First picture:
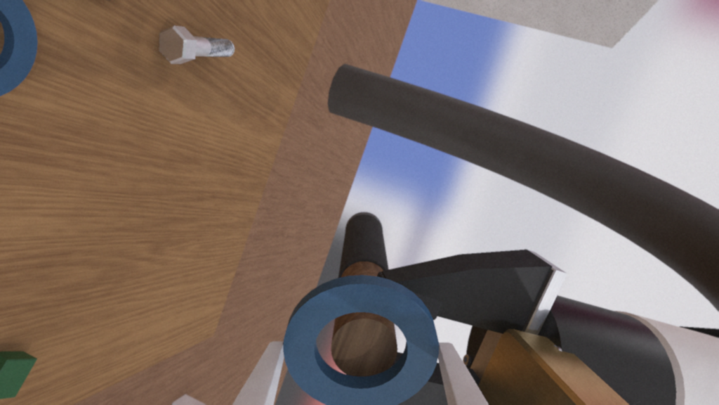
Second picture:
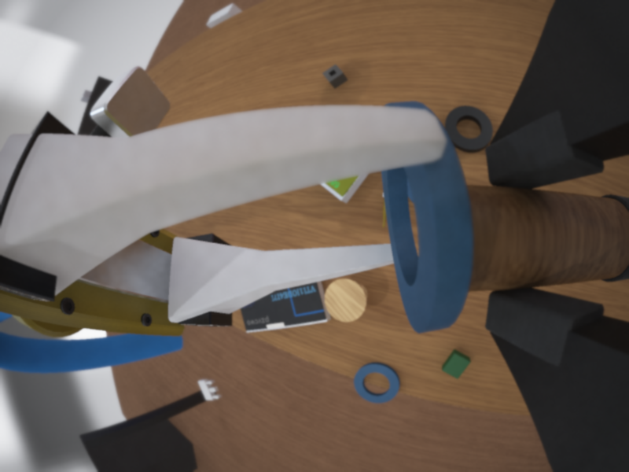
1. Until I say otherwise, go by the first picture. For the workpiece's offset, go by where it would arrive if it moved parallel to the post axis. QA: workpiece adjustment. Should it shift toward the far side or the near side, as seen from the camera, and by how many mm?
Far side, 6 mm

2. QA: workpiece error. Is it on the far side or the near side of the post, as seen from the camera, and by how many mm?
Near side, 6 mm

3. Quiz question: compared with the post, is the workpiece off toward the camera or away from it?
Toward it

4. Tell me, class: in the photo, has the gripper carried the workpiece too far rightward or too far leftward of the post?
It has carried it too far leftward.

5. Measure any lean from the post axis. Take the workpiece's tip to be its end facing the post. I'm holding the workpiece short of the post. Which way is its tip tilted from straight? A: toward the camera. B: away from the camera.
A
